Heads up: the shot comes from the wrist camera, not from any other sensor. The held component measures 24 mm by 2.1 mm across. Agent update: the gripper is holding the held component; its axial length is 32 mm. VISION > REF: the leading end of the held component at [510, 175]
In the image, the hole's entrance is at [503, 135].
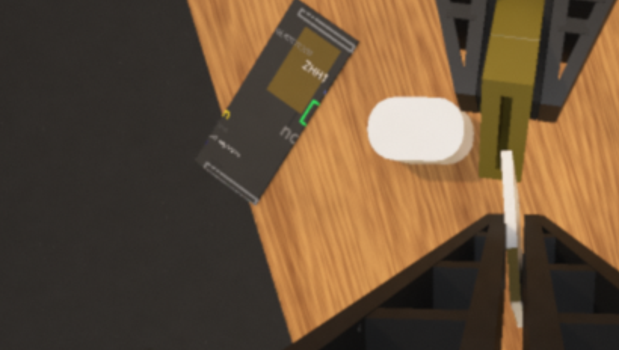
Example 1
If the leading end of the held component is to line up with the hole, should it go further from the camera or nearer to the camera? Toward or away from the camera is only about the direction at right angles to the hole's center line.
nearer
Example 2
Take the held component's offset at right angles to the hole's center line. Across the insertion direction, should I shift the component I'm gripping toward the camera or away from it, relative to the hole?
I should shift it toward the camera.
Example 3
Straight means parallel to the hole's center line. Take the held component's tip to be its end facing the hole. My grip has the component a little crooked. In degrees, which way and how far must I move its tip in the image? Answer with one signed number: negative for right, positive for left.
-11°
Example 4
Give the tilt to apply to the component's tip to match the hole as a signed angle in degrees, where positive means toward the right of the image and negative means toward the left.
+11°
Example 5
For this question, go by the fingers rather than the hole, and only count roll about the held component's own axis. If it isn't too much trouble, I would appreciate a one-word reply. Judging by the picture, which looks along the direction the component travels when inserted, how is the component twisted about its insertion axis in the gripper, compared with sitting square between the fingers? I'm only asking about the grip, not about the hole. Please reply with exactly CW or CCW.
CCW
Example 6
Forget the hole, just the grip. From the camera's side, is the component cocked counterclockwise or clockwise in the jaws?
counterclockwise
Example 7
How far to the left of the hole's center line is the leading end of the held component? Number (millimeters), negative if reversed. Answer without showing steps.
-2.9
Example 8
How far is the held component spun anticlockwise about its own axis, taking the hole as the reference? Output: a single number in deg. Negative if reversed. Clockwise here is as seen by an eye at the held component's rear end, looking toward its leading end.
8
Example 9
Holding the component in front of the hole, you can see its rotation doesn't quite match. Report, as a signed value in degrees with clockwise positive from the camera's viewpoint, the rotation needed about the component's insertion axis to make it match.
+8 degrees
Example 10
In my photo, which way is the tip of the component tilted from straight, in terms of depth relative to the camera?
Toward the camera
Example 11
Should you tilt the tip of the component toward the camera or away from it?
away
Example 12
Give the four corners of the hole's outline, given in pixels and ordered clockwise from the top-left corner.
[500, 95], [512, 97], [505, 170], [495, 169]
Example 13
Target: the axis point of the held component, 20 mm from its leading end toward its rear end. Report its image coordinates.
[515, 260]
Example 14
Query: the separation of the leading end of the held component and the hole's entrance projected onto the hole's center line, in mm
9.4
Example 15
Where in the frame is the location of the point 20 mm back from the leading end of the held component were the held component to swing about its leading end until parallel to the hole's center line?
[500, 250]
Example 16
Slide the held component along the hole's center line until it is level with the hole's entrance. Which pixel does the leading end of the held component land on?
[515, 143]
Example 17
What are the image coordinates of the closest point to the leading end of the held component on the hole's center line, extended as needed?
[498, 167]
